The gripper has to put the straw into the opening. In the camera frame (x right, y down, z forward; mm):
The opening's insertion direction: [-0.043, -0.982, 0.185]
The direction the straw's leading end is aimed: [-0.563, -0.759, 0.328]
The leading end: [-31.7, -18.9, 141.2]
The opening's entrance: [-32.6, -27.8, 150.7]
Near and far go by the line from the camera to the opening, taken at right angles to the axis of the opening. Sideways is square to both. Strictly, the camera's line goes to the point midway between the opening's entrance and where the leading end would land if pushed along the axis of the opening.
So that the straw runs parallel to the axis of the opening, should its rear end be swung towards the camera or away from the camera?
Away
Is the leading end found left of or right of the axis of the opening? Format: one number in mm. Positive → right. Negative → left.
-1.2
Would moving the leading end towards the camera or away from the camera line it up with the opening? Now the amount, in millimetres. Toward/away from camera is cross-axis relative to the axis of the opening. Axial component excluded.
7.6 mm away
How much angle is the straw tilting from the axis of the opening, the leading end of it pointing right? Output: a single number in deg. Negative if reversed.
-29
